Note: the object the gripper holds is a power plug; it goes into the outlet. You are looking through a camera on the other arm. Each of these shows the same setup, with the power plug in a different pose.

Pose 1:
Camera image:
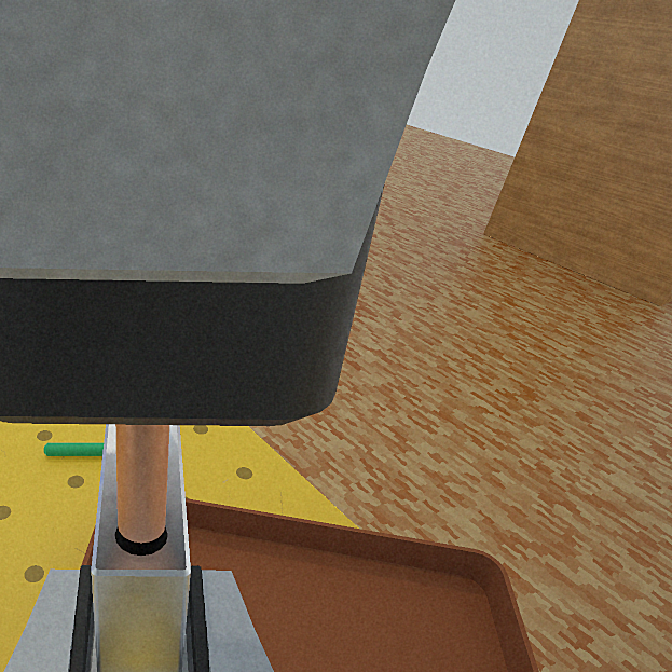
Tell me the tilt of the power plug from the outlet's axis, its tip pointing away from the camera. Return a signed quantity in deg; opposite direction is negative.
0
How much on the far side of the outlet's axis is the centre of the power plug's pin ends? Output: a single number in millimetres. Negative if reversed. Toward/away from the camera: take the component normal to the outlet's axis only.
0.0
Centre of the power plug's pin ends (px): (142, 460)
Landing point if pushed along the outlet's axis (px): (142, 467)
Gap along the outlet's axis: 0.9 mm

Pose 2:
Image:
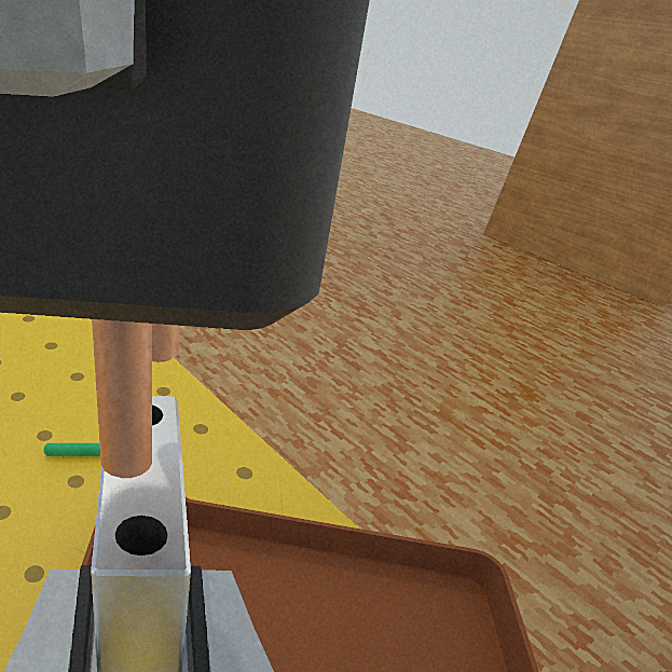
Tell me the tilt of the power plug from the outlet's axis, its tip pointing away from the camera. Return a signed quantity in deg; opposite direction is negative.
0
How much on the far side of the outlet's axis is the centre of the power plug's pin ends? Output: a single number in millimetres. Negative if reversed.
0.0
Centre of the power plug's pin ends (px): (145, 402)
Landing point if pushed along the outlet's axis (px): (144, 467)
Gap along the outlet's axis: 8.4 mm

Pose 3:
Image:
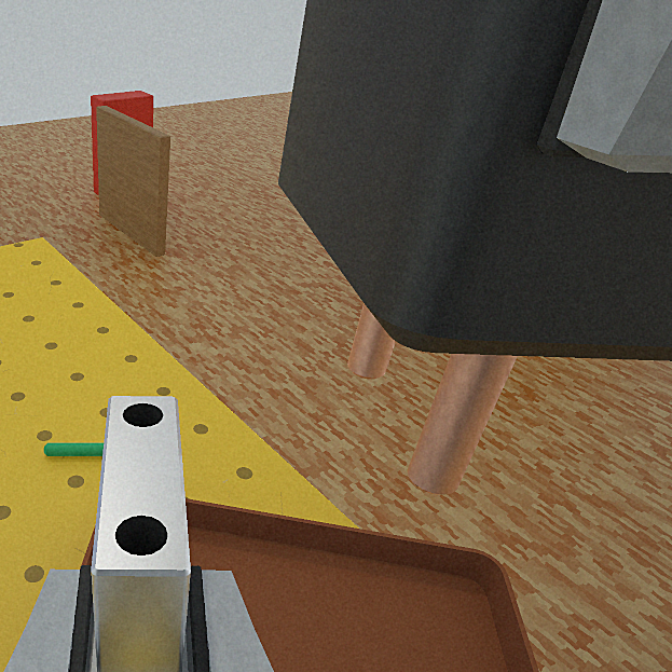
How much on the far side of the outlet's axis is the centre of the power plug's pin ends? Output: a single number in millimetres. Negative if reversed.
8.6
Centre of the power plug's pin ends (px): (393, 419)
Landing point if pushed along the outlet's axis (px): (381, 459)
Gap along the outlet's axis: 5.5 mm

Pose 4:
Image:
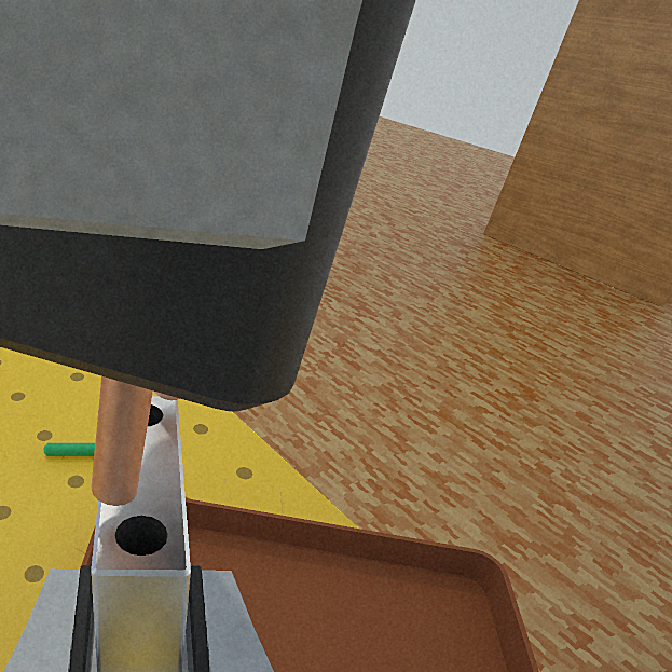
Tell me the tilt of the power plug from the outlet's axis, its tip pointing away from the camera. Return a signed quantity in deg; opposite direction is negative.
0
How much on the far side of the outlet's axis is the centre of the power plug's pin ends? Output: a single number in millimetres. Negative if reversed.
2.4
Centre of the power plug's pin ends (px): (145, 436)
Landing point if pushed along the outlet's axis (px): (144, 452)
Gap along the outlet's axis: 2.3 mm
